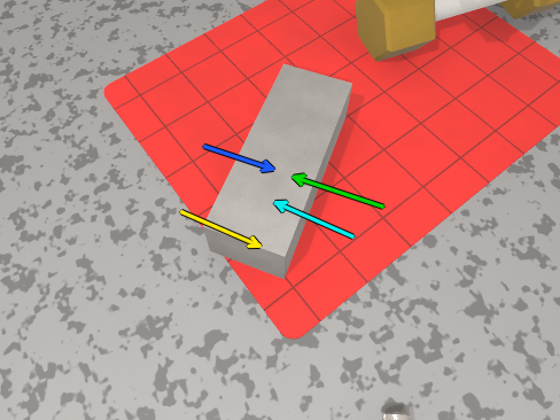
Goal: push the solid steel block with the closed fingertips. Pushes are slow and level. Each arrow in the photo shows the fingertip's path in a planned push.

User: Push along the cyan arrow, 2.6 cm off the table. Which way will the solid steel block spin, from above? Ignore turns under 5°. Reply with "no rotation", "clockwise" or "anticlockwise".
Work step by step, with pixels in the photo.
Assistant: The push goes from (352, 236) to (276, 202).
In the photo, it goes mostly left.
The center of mass is at (283, 164).
The push's line passes below the center of mass.
Pushing left, below the center of mass, turns it clockwise.
Answer: clockwise
